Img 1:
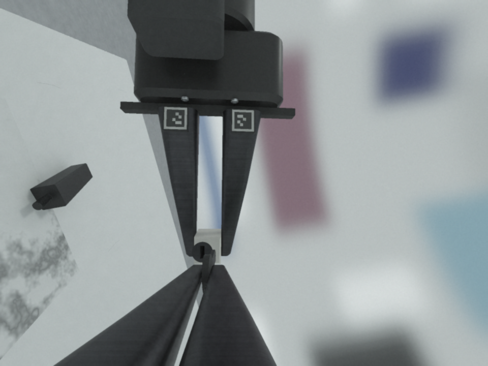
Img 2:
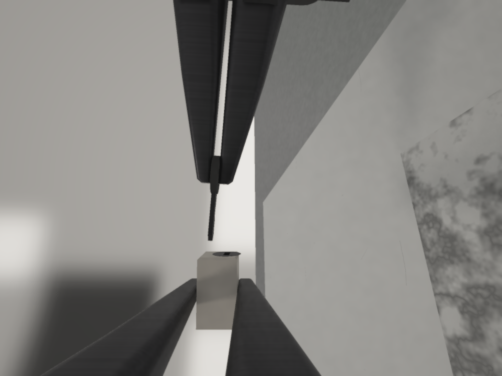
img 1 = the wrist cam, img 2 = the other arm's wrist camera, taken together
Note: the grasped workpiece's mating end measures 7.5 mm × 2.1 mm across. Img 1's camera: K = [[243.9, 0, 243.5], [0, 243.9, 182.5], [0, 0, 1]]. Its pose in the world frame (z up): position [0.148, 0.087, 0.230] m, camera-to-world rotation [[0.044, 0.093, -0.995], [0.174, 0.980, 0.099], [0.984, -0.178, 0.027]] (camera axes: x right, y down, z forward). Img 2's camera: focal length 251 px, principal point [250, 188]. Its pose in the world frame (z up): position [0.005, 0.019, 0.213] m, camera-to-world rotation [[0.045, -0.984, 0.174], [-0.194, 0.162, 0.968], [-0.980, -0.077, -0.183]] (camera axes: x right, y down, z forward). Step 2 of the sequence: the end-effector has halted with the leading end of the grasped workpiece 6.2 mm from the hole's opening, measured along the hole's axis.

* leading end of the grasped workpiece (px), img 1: [214, 254]
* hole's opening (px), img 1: [202, 252]
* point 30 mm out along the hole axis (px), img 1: [197, 268]
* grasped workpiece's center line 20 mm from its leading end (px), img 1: [210, 265]
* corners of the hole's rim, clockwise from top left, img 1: [200, 245], [204, 245], [204, 258], [200, 258]
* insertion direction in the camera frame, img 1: [-0.09, 0.00, 1.00]
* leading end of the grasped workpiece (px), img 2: [210, 240]
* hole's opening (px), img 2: [226, 253]
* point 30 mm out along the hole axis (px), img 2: [227, 190]
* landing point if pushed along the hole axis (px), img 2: [210, 254]
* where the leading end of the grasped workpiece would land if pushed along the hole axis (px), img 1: [214, 251]
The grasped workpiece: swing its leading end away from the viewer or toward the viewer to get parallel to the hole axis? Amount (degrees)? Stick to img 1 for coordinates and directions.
away, 2°
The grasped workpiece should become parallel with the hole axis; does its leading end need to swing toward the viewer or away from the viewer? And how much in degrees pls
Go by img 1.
away, 2°
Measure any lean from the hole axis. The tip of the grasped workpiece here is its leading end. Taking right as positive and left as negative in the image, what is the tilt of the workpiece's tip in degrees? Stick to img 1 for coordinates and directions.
4°
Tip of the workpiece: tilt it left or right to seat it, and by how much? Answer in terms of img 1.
Left by 4°
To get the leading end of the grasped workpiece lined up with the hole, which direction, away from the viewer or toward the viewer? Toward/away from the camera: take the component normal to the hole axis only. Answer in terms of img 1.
away
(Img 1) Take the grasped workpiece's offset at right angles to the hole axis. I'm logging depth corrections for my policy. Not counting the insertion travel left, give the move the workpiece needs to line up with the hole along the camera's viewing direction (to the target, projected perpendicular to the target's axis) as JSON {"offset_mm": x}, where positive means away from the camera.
{"offset_mm": 1.8}
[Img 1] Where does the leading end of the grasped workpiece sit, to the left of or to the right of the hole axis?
right
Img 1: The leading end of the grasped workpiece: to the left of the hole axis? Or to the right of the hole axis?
right
